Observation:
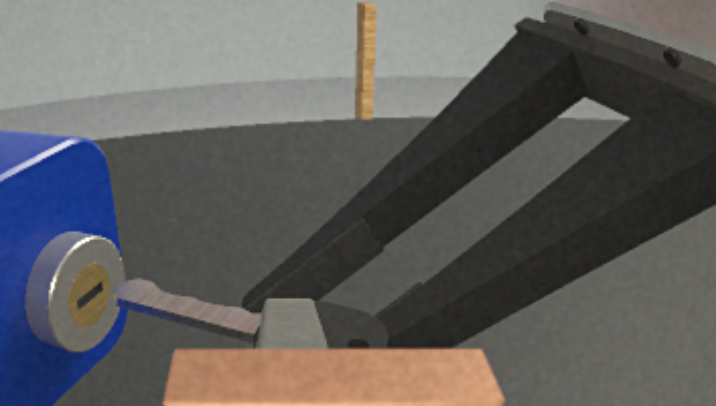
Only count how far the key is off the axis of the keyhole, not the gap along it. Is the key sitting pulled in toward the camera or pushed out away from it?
Pulled in toward the camera, 4.1 mm.
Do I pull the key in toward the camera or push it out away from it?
Push it out away from the camera, 4.1 mm.
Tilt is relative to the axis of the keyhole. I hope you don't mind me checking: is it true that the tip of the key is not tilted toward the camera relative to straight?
No
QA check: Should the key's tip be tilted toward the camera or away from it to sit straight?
The tip should be tilted 2° away from the camera.
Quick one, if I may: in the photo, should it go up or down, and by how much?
Down, 2.9 mm
